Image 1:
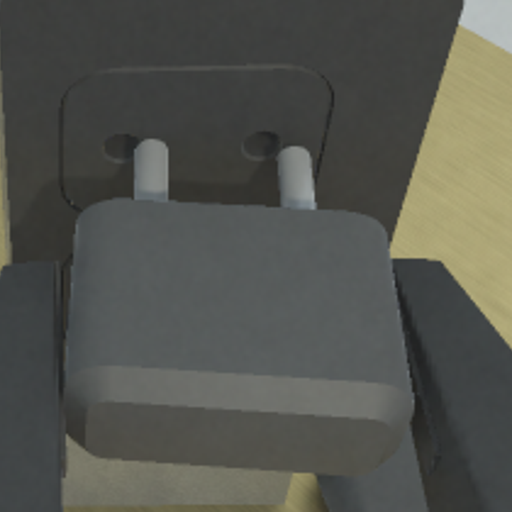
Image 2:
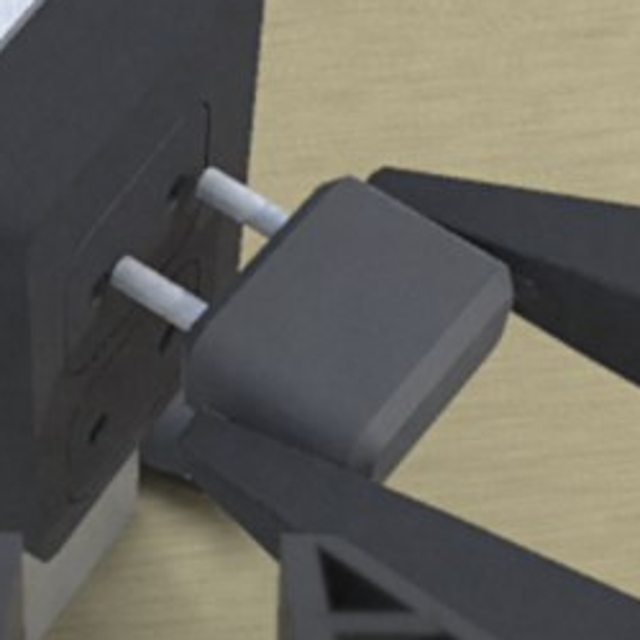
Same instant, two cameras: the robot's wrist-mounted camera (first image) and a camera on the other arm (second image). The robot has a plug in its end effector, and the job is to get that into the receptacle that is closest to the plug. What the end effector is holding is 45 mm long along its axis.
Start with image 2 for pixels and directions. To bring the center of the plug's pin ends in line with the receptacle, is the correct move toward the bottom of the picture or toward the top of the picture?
Down
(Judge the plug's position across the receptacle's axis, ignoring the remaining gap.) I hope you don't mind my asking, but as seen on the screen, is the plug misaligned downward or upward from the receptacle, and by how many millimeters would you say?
Upward, 3 mm
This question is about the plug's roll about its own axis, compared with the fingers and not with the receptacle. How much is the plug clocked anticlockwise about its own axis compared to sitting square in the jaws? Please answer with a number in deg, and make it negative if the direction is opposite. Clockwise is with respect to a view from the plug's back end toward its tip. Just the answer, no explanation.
0.0
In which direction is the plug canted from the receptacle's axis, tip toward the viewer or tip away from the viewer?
Away
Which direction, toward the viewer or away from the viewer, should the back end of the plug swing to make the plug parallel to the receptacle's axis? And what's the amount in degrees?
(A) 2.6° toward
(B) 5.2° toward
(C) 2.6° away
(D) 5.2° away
C
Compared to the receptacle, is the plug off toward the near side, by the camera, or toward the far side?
Toward the far side, 2 mm.
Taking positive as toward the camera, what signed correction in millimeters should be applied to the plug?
+2 mm
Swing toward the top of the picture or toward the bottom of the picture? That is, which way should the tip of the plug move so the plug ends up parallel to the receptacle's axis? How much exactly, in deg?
3.9° down
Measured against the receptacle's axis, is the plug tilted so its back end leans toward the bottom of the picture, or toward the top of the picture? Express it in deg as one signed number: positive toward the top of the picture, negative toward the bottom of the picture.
-3.9
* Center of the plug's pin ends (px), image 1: (222, 151)
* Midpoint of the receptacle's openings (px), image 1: (191, 147)
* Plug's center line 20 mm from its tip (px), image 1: (226, 264)
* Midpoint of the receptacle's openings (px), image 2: (137, 241)
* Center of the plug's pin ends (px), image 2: (160, 223)
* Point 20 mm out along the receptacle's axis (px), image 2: (266, 307)
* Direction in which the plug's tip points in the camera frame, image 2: [-0.80, -0.54, 0.26]
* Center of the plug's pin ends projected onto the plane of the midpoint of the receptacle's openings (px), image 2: (153, 220)
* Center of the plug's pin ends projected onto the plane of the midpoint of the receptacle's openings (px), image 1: (221, 146)
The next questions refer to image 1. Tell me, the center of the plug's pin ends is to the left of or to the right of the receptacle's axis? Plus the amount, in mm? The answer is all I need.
4 mm right
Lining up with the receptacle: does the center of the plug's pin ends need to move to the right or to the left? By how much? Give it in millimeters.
4 mm left
